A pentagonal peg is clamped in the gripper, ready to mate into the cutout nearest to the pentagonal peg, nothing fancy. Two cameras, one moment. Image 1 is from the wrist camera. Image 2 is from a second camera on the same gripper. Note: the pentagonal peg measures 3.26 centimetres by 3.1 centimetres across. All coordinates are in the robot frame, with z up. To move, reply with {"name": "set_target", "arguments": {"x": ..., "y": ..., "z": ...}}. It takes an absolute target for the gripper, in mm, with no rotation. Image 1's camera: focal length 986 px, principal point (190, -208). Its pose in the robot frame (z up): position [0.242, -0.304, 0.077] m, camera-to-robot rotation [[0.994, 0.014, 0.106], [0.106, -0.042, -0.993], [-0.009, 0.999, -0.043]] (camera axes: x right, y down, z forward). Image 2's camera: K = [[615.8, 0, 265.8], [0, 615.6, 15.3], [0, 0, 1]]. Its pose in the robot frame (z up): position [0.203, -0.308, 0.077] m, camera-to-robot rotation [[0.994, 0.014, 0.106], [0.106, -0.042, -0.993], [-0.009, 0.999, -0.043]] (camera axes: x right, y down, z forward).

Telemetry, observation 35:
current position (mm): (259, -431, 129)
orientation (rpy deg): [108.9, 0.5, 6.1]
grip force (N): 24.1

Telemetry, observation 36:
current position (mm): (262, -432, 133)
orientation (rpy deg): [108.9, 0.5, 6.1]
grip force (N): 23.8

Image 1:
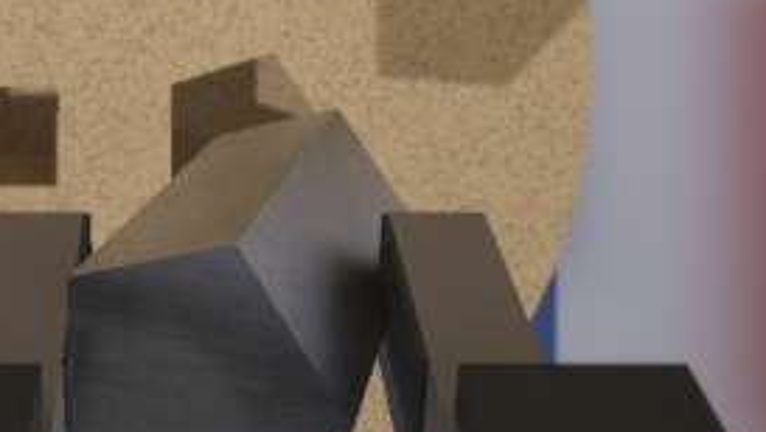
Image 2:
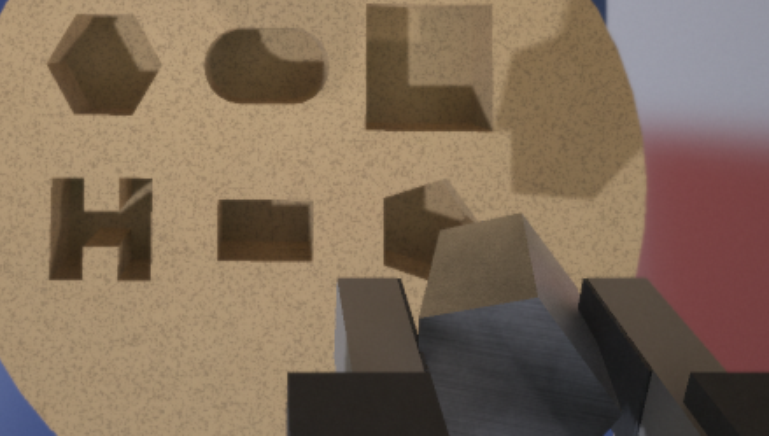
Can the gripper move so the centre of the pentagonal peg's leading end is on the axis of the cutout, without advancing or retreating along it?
{"name": "set_target", "arguments": {"x": 255, "y": -433, "z": 133}}
